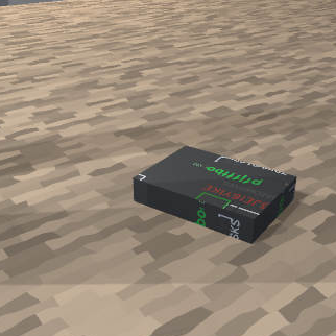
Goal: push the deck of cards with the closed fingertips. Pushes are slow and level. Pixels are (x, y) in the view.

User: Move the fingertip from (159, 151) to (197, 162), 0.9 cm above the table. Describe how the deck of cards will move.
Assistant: It slides, and turns clockwise by about 10° (seen from above).
